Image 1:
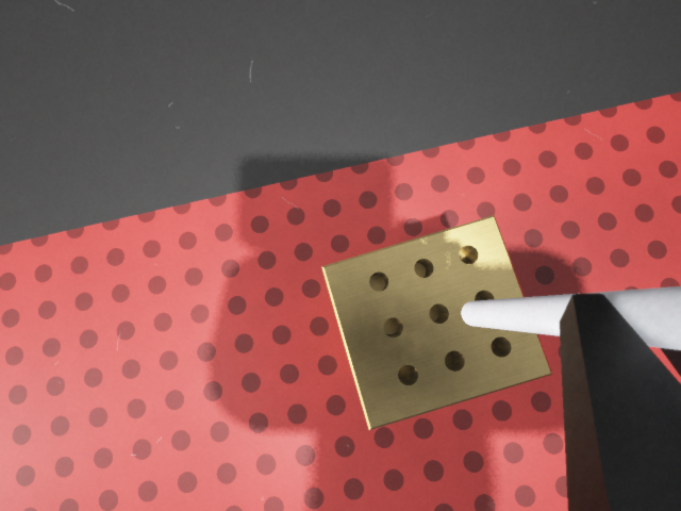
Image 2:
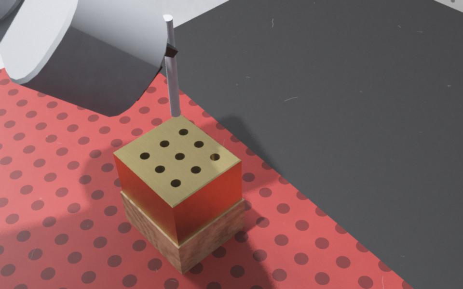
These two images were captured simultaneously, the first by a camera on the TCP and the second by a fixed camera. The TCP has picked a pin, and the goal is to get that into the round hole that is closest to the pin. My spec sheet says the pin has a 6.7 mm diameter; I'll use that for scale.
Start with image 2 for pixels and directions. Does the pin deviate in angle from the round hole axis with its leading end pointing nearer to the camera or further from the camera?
Further
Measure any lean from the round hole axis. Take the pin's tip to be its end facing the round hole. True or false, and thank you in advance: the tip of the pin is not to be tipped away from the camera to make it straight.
True
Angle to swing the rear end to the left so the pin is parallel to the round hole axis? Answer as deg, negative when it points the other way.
1
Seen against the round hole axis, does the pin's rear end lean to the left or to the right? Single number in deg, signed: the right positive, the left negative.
1
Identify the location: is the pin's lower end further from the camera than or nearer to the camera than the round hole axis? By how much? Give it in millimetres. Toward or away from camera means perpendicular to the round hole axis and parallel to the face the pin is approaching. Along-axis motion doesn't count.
Further, 0.3 mm
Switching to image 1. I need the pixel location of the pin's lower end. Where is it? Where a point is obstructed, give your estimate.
(473, 313)
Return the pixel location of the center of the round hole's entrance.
(439, 313)
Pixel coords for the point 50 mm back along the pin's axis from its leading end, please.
(603, 316)
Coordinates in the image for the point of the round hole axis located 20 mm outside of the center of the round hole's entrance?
(453, 315)
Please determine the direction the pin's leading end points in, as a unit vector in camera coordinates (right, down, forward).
[-0.01, 0.15, 0.99]
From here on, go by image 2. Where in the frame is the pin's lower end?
(175, 113)
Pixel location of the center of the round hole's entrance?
(179, 156)
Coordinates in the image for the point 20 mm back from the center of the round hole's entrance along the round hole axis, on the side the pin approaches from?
(177, 136)
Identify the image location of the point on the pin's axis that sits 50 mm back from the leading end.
(170, 53)
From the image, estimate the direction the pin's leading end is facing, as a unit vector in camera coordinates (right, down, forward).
[-0.01, 0.69, 0.73]
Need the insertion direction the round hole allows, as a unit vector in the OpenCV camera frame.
[0.02, 0.71, 0.71]
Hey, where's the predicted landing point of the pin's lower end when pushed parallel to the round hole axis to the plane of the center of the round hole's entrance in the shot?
(181, 156)
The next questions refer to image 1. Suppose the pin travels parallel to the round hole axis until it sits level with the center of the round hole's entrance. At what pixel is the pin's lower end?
(438, 311)
